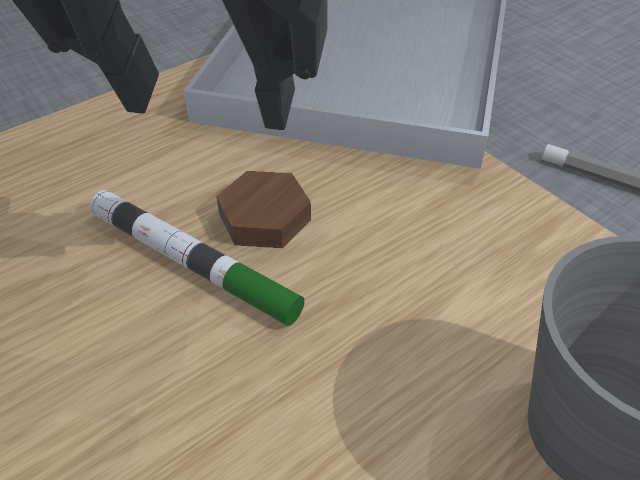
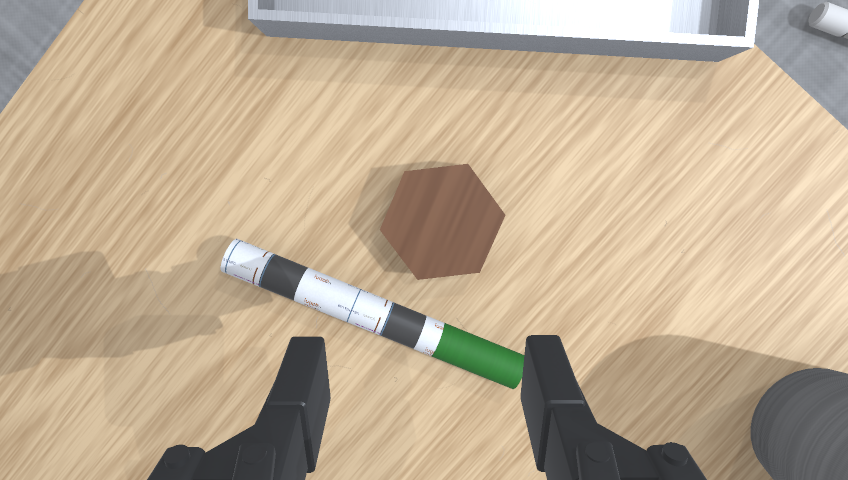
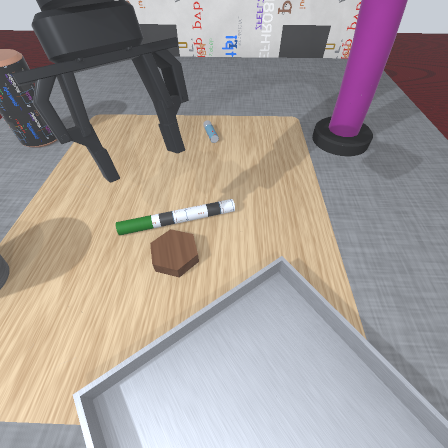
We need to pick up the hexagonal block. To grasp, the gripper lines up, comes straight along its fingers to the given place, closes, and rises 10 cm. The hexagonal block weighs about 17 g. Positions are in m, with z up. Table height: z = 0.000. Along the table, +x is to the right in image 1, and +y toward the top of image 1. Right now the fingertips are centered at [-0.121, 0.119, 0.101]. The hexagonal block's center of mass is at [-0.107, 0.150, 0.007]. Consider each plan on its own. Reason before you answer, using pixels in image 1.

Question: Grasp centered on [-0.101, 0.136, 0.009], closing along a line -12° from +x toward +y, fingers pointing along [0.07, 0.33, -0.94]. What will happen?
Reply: Open fingertips: [228, 218] and [319, 231]
Their height above the table: 0.009 m
Way in: a finger hits the hexagonal block at [224, 212].
Answer: A finger hits the hexagonal block on the way in.

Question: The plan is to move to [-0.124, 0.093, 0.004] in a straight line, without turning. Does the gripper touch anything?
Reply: Path of the gripper's tip: [210, 99] to [225, 289]
Height above the table: 0.101 m to 0.004 m
After 0.085 m, a finger hits the marker at [280, 294].
Answer: Yes.
